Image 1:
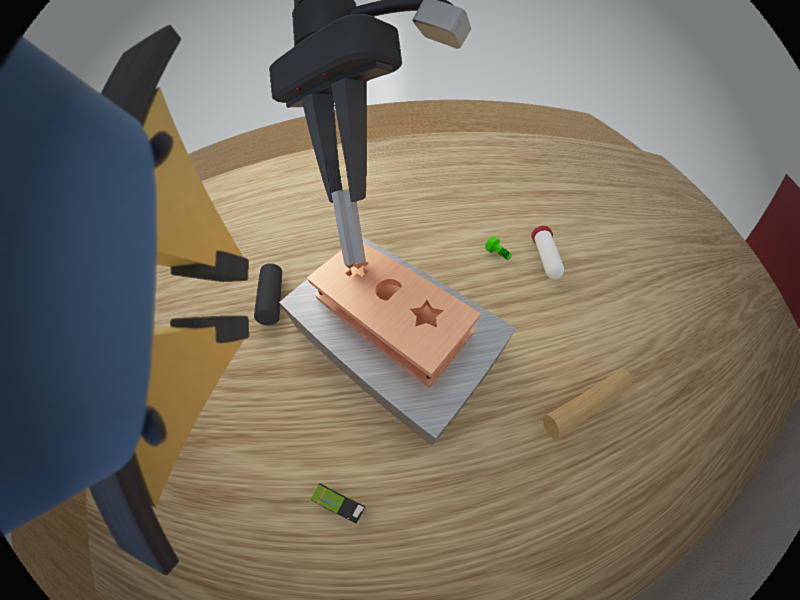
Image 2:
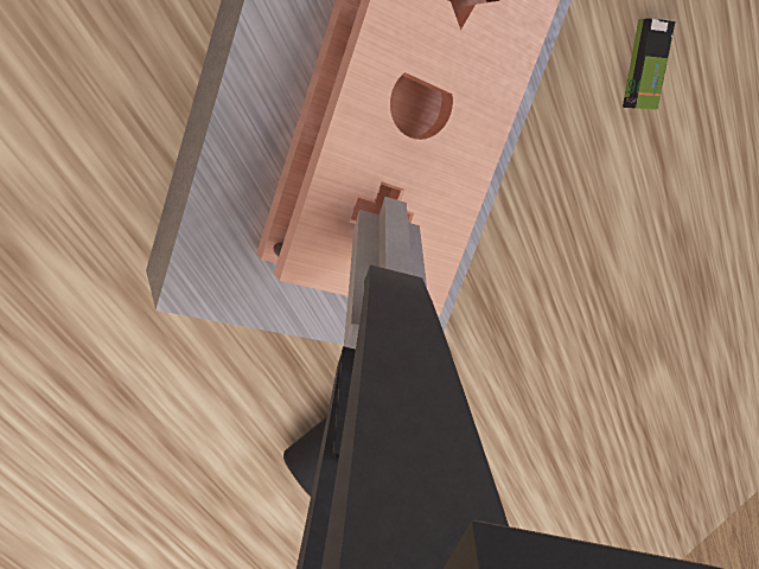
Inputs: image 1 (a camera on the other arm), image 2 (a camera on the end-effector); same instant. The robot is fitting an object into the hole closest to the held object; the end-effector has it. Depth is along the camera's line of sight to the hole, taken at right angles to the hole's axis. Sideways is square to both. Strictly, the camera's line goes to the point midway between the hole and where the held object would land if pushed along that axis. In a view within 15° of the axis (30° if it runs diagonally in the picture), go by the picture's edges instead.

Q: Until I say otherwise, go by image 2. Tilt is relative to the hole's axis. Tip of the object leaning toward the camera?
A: No

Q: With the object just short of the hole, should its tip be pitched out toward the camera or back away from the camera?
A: Out toward the camera

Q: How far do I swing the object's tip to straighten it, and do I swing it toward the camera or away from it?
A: 14.7°, toward the camera

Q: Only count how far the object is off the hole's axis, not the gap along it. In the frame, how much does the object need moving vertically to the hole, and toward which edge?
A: 1.9 mm, toward the top edge

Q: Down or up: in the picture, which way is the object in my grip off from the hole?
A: down

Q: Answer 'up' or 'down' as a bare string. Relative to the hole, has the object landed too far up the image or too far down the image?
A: down

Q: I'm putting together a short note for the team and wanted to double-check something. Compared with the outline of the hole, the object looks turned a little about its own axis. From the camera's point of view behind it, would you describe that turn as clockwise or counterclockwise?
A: Counterclockwise

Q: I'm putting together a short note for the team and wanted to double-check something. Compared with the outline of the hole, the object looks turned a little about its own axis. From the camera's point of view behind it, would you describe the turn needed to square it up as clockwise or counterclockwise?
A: Clockwise

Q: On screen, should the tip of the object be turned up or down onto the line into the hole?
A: down

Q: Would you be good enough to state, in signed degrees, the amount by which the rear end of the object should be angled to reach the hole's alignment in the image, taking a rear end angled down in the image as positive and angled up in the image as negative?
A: -22.7°
